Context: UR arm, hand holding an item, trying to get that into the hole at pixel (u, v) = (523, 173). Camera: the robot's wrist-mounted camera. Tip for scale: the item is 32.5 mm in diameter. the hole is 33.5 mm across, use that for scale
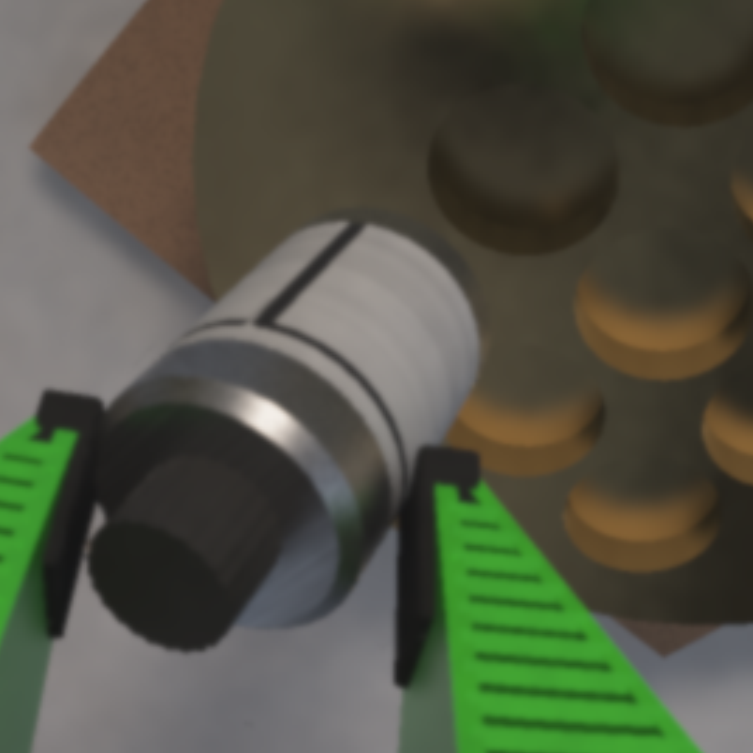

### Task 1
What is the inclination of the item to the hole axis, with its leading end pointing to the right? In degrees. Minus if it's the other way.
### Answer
11.4
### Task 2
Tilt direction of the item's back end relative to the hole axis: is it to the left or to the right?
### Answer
left
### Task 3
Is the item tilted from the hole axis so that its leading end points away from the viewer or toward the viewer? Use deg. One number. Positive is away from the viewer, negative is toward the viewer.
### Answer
5.5
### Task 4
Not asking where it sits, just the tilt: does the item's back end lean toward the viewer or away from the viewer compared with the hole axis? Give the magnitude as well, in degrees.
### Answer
5.5° toward
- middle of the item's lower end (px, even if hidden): (381, 311)
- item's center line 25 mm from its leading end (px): (311, 398)
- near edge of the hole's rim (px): (543, 86)
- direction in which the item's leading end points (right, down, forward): [0.37, -0.38, 0.85]
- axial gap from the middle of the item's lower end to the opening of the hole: 47.4 mm
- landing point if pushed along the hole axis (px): (427, 157)
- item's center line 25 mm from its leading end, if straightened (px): (347, 425)
